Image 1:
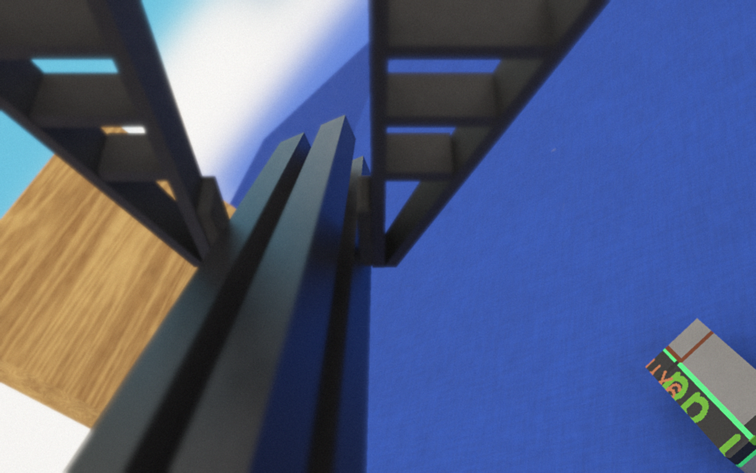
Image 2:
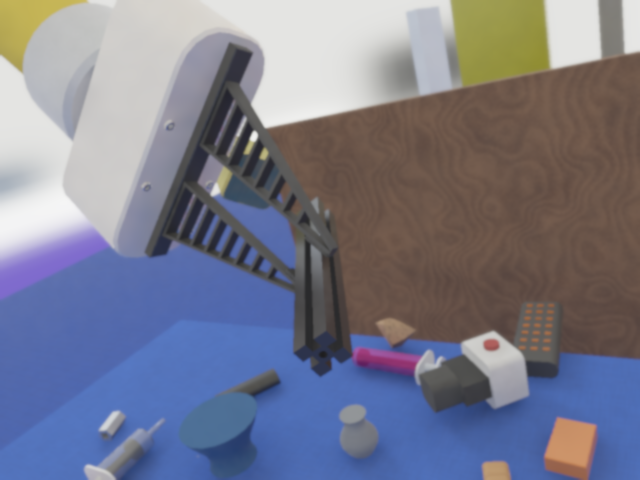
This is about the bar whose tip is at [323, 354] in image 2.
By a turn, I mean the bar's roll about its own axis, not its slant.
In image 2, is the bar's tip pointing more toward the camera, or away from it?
toward

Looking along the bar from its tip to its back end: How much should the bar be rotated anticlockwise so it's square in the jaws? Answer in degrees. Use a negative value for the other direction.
23

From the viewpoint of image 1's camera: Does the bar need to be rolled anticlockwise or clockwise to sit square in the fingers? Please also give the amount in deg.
23 degrees clockwise

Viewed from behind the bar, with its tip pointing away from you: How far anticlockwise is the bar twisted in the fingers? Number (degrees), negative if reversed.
23

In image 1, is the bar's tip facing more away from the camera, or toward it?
away
